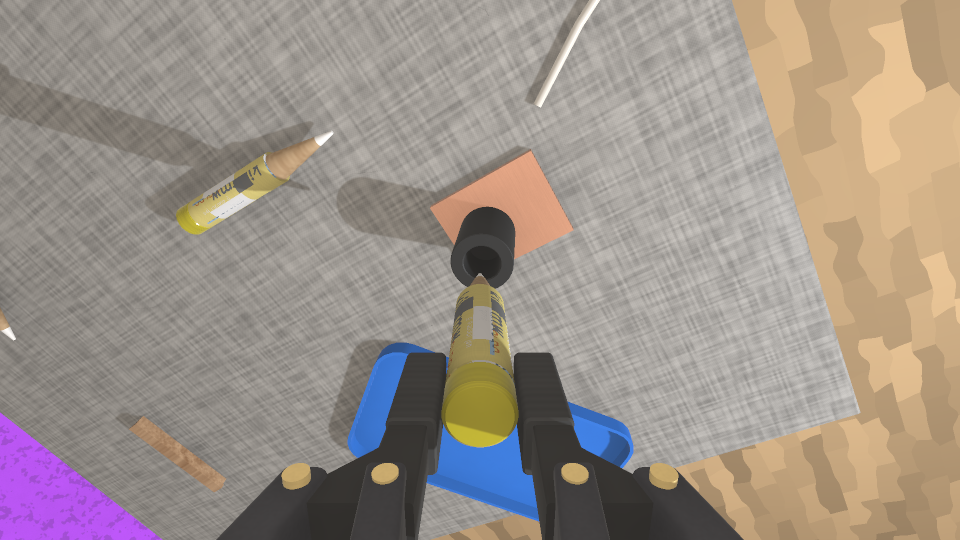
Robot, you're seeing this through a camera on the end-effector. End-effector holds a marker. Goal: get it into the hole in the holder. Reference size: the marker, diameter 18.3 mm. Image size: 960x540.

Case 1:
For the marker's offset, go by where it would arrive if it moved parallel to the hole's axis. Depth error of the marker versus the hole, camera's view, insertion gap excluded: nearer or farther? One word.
nearer
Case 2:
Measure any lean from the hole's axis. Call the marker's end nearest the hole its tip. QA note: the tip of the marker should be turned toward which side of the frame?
Right
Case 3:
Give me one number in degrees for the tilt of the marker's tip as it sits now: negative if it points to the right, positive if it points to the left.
+3°
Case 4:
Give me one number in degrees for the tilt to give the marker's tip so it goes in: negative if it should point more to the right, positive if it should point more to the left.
-3°
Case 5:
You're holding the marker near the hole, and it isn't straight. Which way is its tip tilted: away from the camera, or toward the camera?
away
